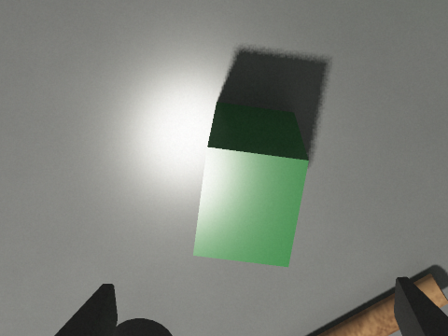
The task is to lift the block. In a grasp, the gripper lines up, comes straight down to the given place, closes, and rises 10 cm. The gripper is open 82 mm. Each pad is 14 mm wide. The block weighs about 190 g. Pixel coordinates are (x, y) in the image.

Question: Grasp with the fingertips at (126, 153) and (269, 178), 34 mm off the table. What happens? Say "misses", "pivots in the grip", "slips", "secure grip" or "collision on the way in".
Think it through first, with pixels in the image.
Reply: Way in: a finger hits the block at (279, 204).
Answer: collision on the way in
